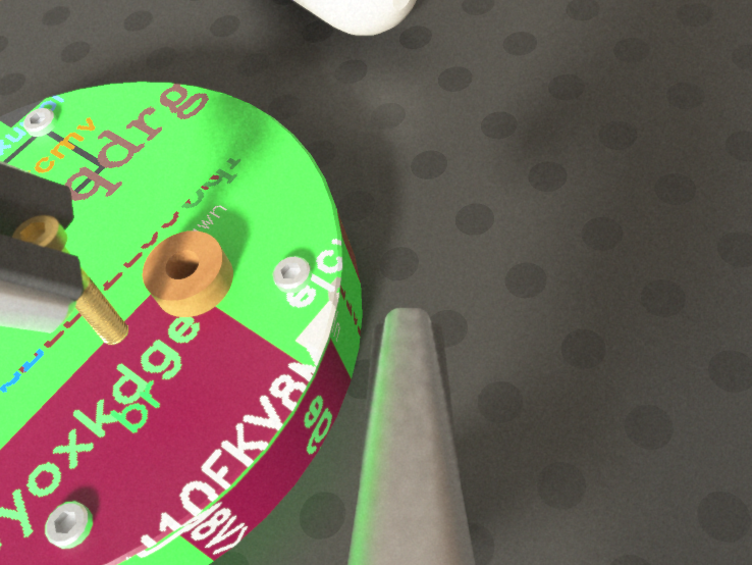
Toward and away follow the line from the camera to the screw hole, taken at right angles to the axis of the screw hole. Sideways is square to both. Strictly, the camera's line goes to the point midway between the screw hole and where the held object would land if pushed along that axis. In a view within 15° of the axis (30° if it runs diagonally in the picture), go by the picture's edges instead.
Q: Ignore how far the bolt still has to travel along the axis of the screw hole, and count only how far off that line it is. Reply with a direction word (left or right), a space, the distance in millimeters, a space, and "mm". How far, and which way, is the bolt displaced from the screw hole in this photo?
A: left 13.7 mm
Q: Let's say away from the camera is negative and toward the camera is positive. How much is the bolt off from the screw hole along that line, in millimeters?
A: +6.7 mm
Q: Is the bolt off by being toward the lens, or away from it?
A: Toward the lens, 6.7 mm.
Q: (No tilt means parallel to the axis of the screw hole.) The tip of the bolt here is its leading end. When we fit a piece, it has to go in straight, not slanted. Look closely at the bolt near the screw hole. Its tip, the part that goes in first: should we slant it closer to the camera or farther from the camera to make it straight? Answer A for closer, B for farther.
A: B
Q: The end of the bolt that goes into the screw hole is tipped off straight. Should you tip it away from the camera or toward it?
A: away
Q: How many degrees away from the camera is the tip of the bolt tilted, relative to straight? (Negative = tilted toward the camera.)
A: -6°
